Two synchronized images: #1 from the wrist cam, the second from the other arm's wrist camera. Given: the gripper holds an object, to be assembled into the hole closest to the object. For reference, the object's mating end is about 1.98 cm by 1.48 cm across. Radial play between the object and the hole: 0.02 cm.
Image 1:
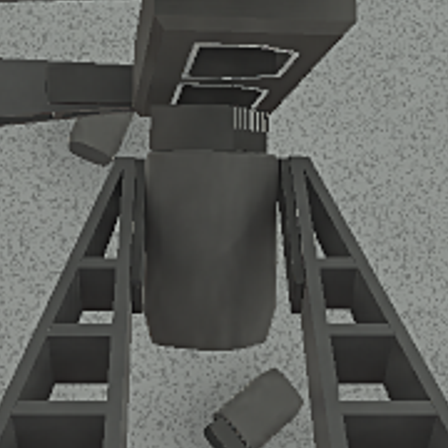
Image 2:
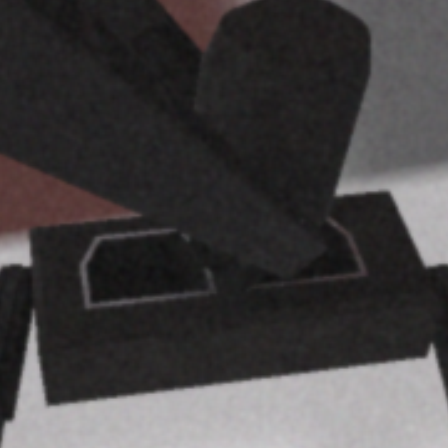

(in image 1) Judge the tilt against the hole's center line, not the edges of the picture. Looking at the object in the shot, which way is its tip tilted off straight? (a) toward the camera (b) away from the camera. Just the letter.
a

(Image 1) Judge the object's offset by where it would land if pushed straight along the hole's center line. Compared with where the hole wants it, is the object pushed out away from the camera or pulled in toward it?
Pulled in
